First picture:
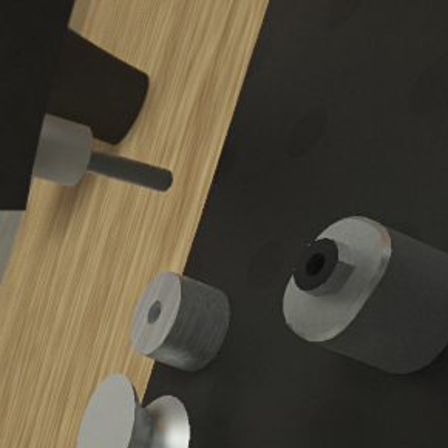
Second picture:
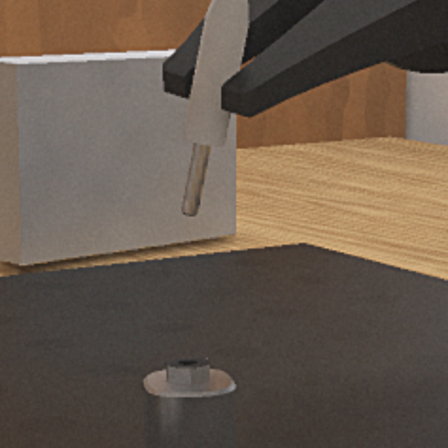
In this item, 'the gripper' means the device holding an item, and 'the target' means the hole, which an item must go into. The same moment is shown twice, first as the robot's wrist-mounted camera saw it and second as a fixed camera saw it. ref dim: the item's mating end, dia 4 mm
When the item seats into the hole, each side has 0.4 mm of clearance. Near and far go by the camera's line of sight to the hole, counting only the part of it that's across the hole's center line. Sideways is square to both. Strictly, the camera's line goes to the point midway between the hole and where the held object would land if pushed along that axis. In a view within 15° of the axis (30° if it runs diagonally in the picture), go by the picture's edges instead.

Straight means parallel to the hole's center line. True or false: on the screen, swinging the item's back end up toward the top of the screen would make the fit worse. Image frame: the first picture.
False

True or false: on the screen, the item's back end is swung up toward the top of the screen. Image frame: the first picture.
False

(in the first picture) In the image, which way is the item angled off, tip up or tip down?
Tip up

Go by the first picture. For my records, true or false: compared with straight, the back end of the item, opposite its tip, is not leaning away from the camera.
True

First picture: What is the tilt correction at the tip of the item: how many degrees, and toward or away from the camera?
10° toward the camera

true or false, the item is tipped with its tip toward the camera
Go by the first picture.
false

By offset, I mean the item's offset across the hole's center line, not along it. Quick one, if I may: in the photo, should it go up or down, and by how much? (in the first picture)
Down, 3.2 mm

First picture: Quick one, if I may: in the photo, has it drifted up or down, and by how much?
Up, 3.2 mm

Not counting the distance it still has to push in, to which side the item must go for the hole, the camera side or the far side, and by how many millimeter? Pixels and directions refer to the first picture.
To the far side, 1.1 mm.
